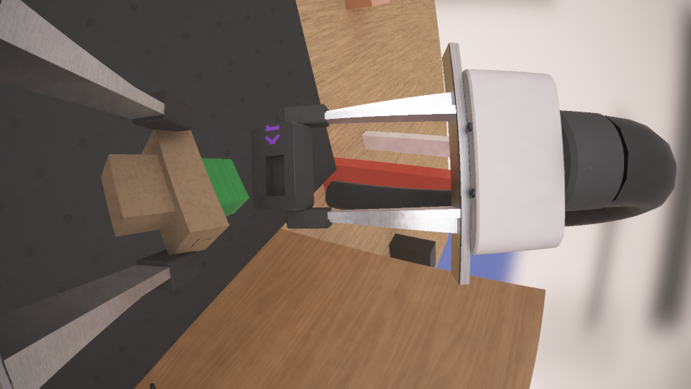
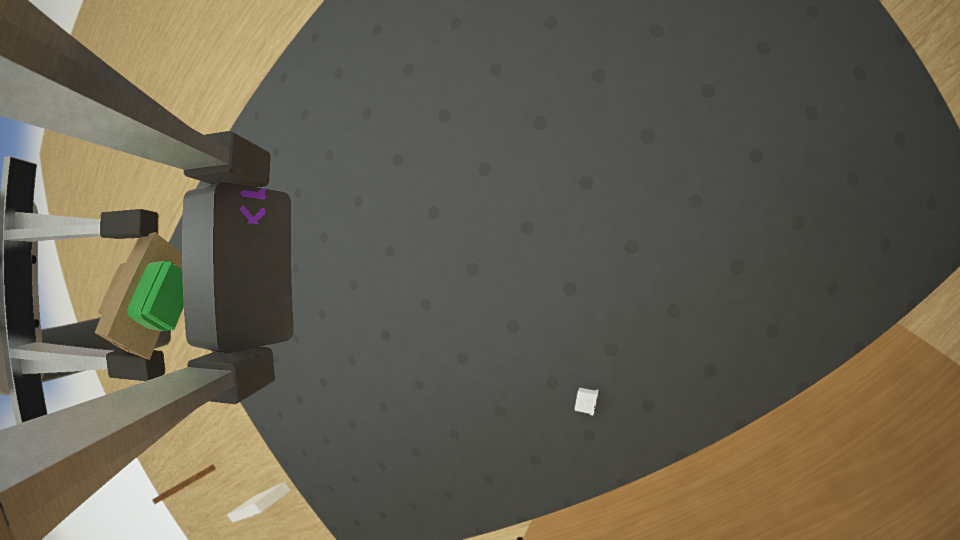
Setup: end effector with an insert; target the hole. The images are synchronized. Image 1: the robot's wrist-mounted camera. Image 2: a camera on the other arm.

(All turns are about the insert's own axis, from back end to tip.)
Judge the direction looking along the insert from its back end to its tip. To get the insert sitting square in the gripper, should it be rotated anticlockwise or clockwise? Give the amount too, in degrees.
32° clockwise

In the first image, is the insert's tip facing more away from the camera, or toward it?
away

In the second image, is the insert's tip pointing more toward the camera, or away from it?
toward

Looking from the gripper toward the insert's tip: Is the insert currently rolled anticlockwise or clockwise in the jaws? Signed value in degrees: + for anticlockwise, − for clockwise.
32
